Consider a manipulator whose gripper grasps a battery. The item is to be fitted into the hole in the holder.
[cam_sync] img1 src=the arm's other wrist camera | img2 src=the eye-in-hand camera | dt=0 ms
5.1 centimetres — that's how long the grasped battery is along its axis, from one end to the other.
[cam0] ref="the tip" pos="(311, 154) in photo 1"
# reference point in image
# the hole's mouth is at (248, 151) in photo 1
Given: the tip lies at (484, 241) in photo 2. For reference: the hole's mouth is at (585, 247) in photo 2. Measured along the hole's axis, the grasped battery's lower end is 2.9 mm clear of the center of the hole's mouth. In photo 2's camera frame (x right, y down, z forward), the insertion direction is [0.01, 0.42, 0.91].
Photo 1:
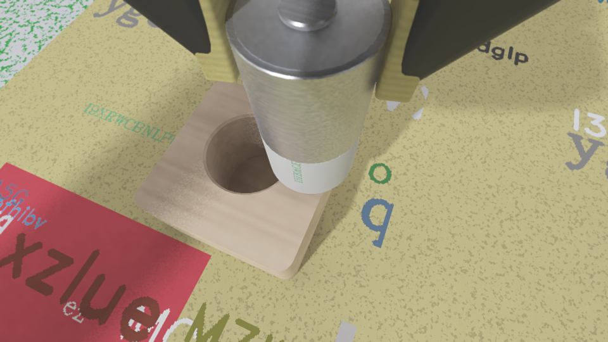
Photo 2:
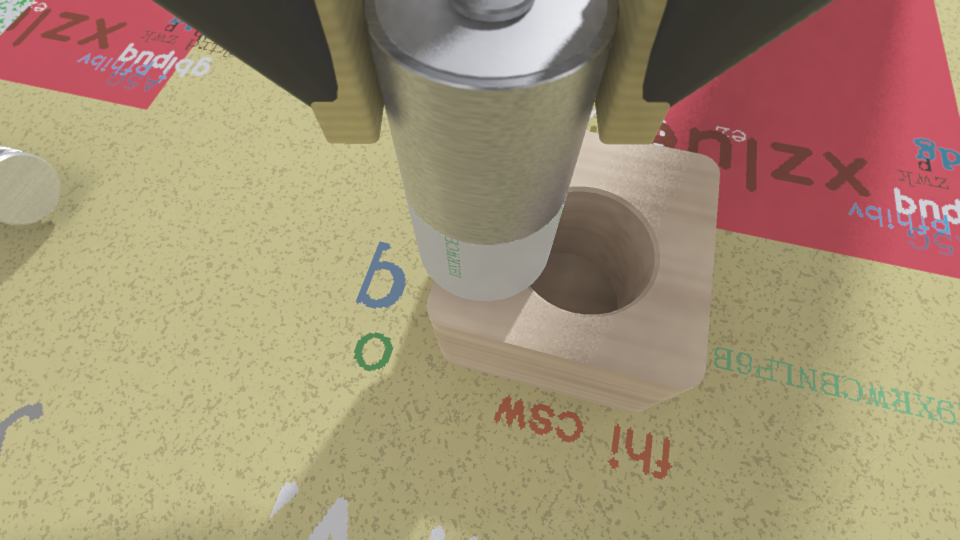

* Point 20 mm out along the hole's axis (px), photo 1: (234, 115)
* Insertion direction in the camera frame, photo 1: [0.01, 0.42, 0.91]
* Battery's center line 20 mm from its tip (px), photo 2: (486, 178)
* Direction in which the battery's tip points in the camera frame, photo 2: [-0.01, 0.44, 0.90]
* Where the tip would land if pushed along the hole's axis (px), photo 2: (484, 248)
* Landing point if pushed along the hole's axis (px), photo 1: (311, 159)
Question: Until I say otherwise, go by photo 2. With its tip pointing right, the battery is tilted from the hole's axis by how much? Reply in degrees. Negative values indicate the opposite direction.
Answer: -0.6
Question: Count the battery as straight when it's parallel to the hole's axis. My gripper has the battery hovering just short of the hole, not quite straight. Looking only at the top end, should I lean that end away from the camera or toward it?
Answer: Toward the camera.
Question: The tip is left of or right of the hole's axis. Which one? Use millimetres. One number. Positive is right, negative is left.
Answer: -20.0
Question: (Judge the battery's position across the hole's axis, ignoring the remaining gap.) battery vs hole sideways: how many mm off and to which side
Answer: 20.0 mm, left
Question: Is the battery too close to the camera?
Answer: Yes.
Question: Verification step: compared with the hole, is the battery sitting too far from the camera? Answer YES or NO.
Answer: NO
